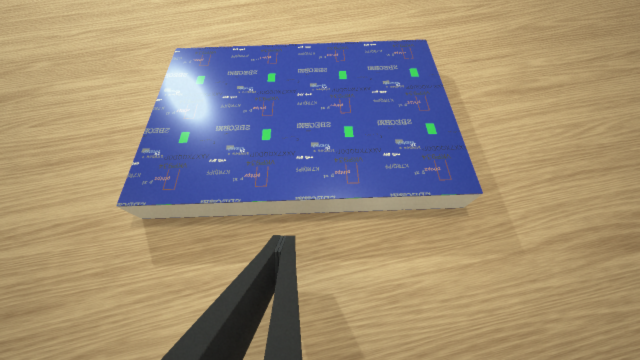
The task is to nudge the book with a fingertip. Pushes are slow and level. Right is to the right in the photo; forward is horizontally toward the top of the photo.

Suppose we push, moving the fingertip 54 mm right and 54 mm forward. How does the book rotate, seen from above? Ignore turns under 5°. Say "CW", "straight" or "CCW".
CCW
